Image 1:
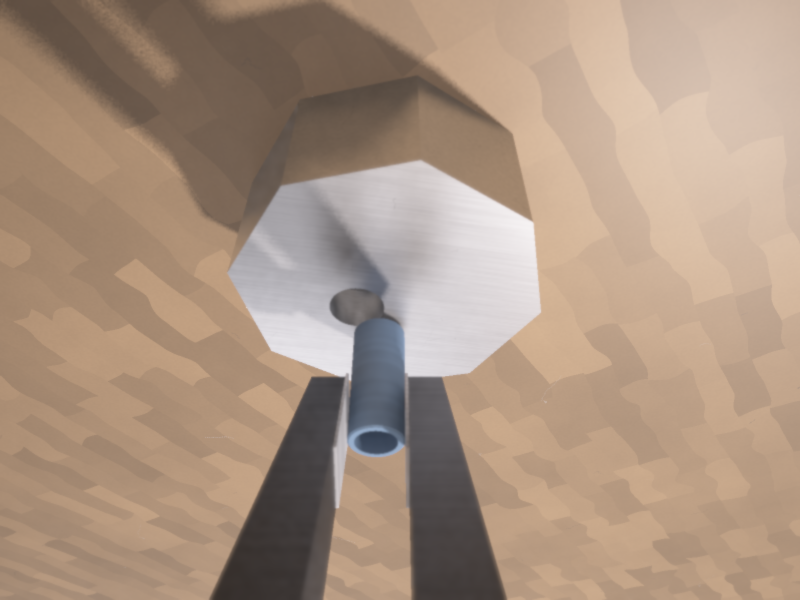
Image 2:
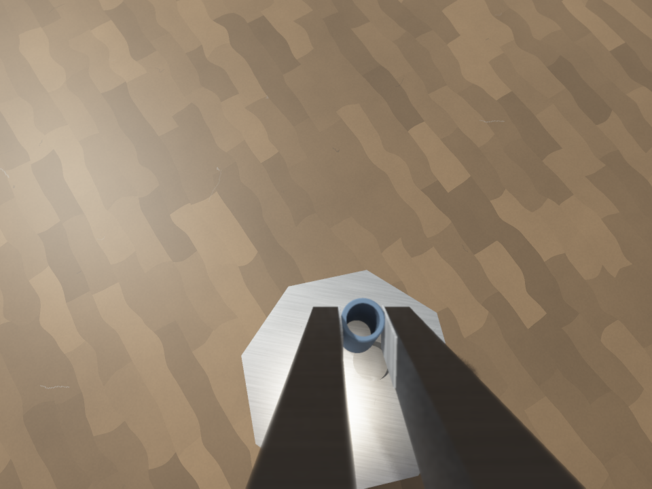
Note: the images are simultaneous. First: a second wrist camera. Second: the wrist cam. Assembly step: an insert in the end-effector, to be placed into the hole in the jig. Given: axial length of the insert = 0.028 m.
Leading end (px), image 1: (379, 335)
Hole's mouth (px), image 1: (356, 307)
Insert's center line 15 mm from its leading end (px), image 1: (377, 389)
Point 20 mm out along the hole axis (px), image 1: (352, 382)
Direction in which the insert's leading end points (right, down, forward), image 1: [0.00, -0.71, 0.70]
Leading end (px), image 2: (356, 334)
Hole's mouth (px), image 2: (372, 360)
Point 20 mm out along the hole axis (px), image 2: (379, 354)
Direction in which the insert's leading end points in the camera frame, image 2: [0.00, 0.31, 0.95]
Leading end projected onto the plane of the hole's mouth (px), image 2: (356, 334)
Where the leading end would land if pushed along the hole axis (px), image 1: (379, 331)
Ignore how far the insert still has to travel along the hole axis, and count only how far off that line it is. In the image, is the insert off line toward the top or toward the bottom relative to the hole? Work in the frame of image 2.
Toward the top
